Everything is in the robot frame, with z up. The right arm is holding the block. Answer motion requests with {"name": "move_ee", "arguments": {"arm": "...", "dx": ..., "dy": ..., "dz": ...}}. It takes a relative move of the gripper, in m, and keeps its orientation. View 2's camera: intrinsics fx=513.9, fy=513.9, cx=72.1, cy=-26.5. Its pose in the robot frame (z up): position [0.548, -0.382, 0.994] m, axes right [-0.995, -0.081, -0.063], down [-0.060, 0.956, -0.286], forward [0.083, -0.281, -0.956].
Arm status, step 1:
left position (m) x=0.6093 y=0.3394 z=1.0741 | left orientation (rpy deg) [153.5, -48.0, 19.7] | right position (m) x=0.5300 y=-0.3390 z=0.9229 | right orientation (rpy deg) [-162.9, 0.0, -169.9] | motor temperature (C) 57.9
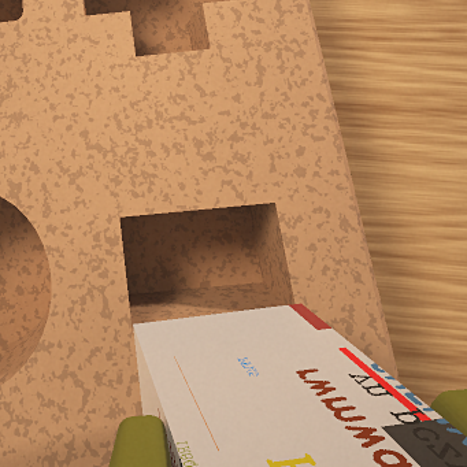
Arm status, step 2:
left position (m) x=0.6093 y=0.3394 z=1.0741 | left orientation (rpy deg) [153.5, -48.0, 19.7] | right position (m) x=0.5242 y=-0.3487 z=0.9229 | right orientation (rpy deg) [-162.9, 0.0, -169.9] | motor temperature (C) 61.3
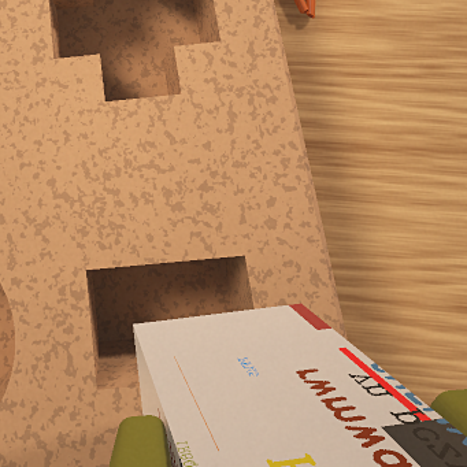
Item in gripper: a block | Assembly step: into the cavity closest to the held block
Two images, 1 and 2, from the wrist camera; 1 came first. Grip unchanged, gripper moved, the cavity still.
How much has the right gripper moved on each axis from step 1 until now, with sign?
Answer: x=-0.0058 y=-0.0097 z=0.0000
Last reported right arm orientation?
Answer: [-162.9, 0.0, -169.9]
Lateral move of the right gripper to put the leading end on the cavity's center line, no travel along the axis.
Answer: {"name": "move_ee", "arguments": {"arm": "right", "dx": 0.0065, "dy": -0.0019, "dz": 0.0000}}
